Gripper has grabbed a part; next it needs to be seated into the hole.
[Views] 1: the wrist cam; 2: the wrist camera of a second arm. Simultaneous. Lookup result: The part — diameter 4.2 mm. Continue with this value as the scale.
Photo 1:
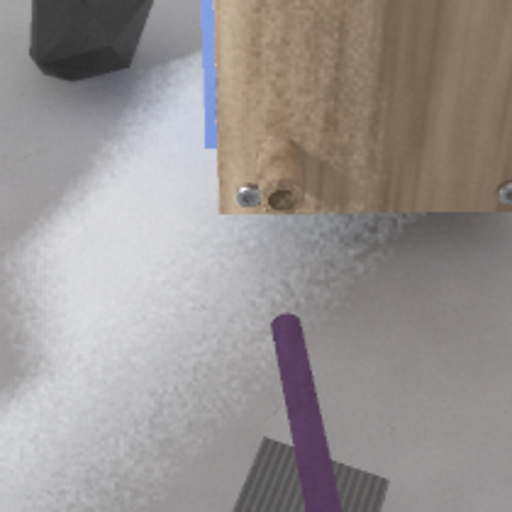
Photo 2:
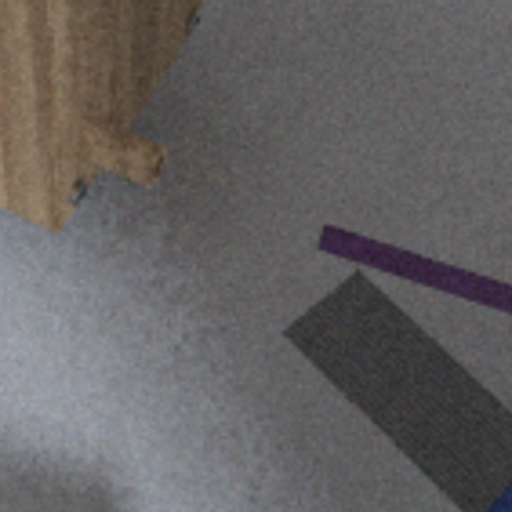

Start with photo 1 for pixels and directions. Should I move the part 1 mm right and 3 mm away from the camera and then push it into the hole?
No. Tilt the part's back end 5° left, pivoting on its leading end. Then make that move, and slide it straight in.
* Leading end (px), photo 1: [285, 322]
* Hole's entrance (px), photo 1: [282, 200]
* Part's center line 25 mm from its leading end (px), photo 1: [316, 474]
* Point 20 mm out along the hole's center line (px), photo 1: [291, 288]
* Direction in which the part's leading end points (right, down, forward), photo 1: [-0.01, -0.55, 0.84]
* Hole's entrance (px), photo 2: [157, 167]
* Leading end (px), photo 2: [320, 236]
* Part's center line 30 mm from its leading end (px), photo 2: [503, 296]
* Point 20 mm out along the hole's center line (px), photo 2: [270, 215]
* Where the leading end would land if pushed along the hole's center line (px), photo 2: [154, 164]
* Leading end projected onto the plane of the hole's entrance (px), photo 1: [273, 189]
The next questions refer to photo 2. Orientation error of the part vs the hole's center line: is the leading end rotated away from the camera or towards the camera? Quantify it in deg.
Towards, 1°
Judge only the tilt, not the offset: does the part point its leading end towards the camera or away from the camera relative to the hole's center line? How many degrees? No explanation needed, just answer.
Towards, 1°
